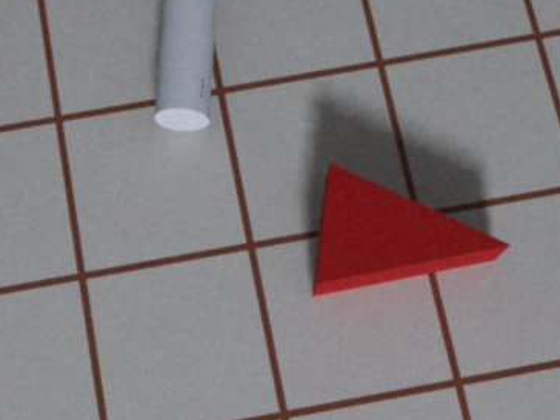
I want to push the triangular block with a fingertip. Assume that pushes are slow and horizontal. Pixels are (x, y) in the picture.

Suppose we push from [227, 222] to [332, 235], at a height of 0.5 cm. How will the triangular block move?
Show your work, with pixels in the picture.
In the picture, it goes mostly right.
The center of mass is at [380, 238].
The push's line passes through the center of mass.
Pushing right, through the center of mass, slides it with almost no turn.
Answer: It slides along with almost no turn.
